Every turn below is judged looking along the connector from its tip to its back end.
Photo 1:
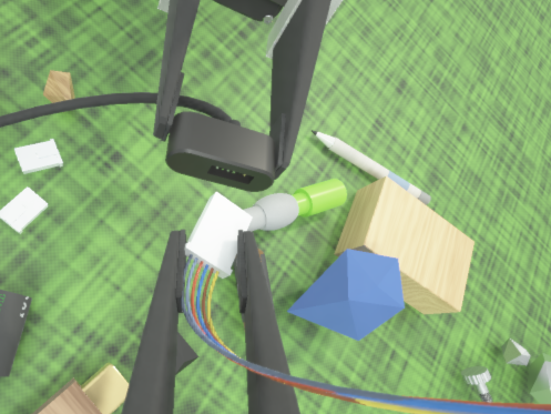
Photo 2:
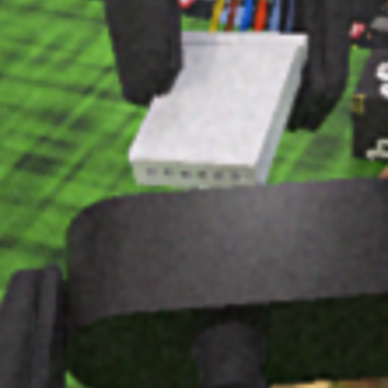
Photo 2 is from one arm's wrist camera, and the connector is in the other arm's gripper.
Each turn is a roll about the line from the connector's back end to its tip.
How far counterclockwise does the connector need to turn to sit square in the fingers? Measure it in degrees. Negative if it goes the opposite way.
-29
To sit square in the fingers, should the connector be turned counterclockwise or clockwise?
clockwise
